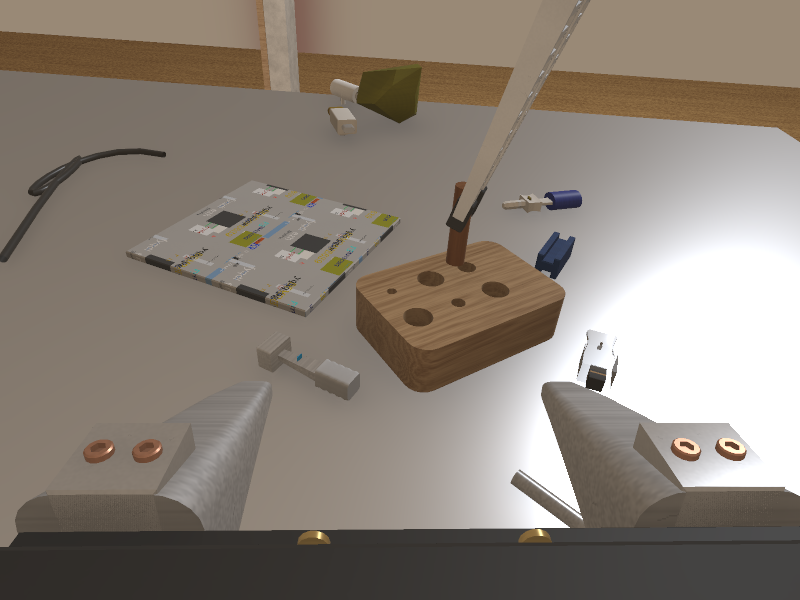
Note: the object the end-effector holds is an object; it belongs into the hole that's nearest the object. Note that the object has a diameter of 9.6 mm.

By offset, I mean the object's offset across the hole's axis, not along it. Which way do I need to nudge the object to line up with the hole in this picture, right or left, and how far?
Right, 6.4 mm

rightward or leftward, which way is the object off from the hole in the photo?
leftward

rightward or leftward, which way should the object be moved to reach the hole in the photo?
rightward
